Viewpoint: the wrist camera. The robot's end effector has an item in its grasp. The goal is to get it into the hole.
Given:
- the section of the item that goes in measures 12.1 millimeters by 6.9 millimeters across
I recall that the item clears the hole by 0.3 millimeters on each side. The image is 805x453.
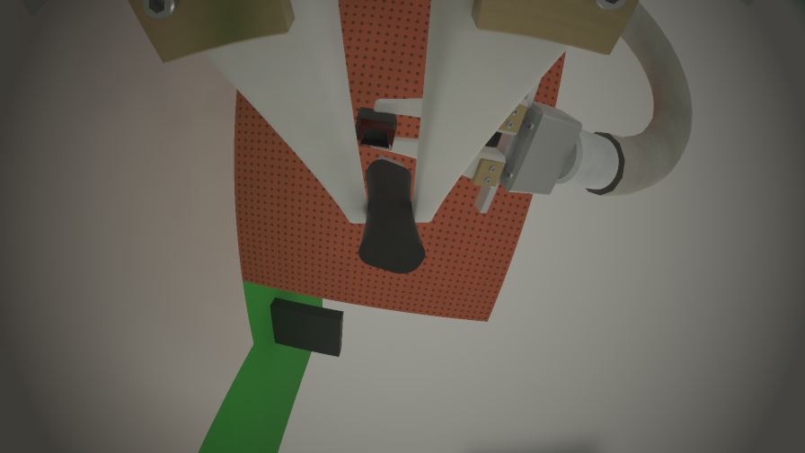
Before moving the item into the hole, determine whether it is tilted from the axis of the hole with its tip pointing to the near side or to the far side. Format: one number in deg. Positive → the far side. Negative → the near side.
2

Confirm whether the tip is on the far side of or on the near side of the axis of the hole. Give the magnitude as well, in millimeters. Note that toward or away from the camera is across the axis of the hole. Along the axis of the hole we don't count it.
1.5 mm to the near side

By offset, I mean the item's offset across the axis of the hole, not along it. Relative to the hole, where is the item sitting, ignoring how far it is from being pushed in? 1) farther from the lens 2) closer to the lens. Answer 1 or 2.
2

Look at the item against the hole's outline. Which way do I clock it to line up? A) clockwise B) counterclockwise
B

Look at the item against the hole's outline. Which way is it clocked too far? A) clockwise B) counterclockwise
A

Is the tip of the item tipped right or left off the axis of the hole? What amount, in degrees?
1° right
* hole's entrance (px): (375, 138)
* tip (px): (388, 166)
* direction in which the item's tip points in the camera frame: [-0.06, -0.61, 0.79]
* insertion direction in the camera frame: [-0.08, -0.63, 0.77]
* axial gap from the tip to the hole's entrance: 31.2 mm
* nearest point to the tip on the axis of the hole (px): (376, 171)
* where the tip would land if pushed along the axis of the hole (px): (385, 134)
